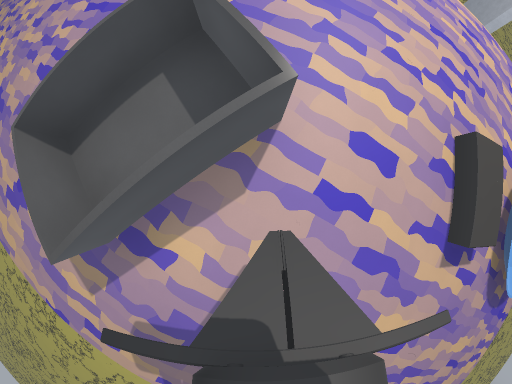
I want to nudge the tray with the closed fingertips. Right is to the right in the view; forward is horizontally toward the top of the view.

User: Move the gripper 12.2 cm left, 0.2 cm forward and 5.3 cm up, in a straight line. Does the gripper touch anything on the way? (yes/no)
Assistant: no

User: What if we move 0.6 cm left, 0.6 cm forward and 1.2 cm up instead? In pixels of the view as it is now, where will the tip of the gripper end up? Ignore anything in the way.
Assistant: [267, 232]

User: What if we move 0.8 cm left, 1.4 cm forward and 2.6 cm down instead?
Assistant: [260, 204]

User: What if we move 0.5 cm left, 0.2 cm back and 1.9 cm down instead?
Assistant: [266, 234]

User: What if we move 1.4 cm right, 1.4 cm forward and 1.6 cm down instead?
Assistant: [302, 205]

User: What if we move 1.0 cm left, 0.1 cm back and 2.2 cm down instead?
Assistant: [257, 230]

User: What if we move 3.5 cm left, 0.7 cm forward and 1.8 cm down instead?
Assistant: [211, 218]
